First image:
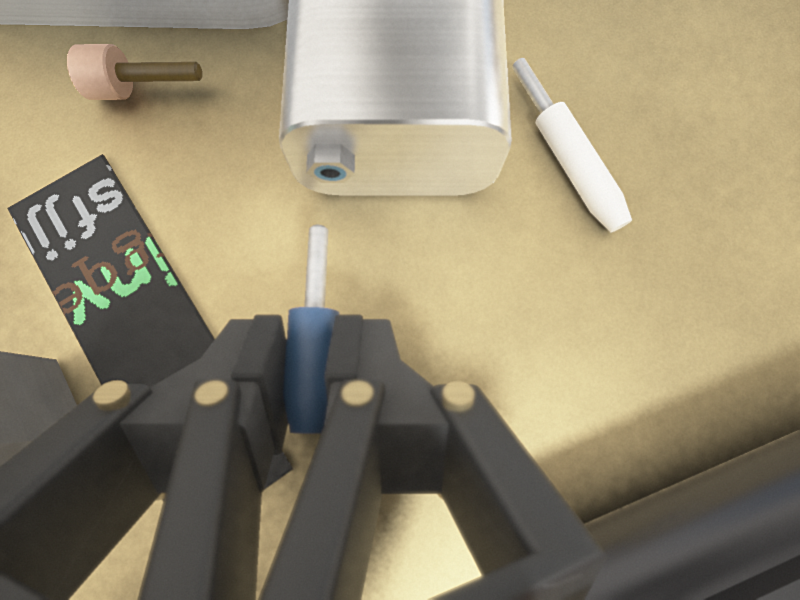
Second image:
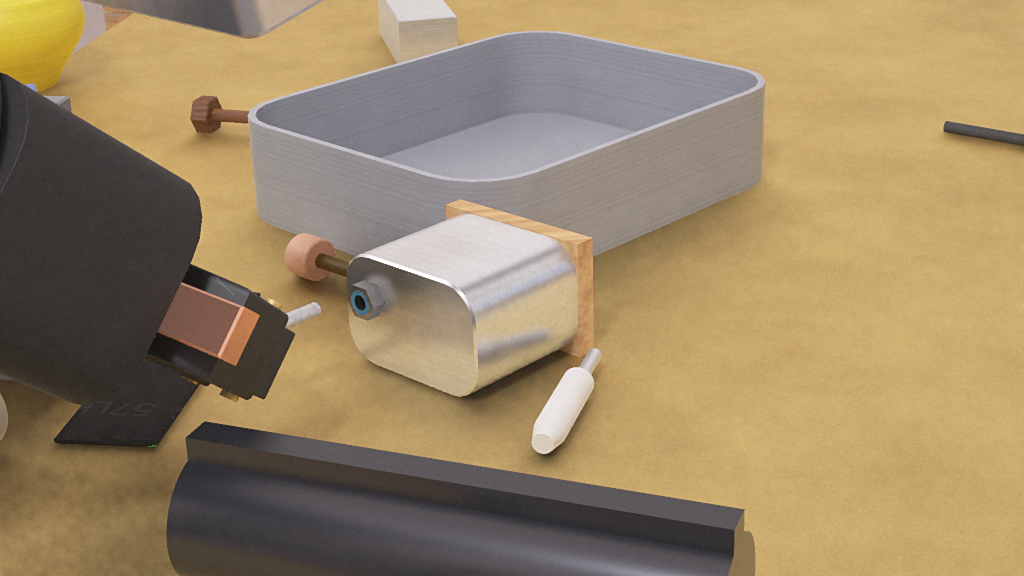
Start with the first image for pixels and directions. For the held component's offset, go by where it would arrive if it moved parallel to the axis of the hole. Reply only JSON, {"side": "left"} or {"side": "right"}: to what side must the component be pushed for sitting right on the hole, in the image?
{"side": "right"}
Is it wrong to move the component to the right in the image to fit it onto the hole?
No
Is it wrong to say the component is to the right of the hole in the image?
Yes
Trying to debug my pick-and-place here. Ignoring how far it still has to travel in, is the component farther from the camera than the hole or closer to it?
Closer
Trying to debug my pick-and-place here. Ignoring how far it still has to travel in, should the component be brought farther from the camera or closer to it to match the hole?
Farther
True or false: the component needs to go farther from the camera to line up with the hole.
True
